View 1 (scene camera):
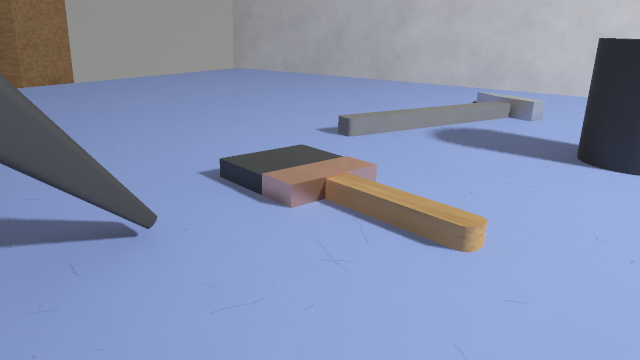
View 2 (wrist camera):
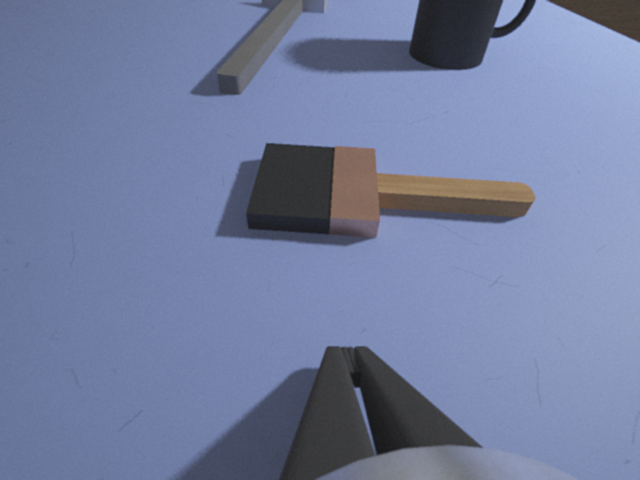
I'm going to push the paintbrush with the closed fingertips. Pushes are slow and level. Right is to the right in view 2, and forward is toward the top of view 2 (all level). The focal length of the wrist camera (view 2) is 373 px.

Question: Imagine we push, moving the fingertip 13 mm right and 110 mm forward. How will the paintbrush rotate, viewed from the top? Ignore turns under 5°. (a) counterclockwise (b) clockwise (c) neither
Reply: c

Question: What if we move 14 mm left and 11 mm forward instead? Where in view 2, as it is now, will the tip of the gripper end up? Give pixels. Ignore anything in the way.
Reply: (312, 327)
